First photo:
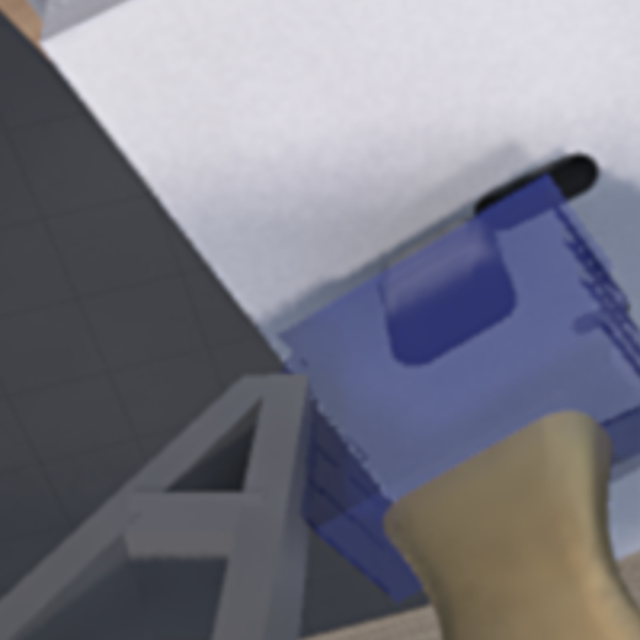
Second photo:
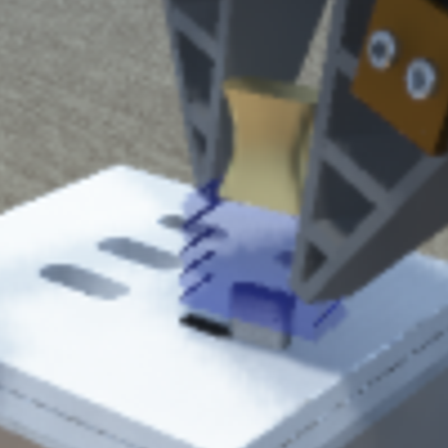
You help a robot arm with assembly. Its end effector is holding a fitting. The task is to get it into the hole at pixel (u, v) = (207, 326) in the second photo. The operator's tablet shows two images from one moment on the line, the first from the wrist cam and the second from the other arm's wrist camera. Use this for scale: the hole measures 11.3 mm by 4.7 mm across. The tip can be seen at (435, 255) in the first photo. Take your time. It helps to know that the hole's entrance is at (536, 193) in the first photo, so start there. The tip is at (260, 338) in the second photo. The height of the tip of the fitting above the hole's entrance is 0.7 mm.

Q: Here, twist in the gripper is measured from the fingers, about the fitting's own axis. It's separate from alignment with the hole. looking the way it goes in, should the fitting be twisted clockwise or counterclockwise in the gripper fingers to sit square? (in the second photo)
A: clockwise

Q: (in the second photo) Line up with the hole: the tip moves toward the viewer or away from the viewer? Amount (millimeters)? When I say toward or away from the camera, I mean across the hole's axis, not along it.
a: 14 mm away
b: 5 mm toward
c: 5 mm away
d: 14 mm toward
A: c

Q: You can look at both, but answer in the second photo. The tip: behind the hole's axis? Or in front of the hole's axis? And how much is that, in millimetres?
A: 5 mm in front

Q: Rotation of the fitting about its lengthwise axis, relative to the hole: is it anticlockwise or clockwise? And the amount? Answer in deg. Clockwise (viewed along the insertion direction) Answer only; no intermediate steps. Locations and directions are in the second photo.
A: 7 degrees anticlockwise

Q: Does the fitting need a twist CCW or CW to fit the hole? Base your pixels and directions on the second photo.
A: It needs a 7° twist CW.
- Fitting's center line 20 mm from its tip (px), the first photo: (484, 436)
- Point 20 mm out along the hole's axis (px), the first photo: (604, 363)
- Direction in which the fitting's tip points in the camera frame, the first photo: [-0.20, -0.53, 0.82]
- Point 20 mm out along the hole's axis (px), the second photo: (212, 216)
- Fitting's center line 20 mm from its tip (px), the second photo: (267, 226)
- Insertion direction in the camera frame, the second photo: [0.01, 0.90, 0.45]
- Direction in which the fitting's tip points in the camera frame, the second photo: [0.01, 0.90, 0.45]
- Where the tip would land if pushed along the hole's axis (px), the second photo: (259, 342)
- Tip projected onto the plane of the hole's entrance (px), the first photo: (433, 250)
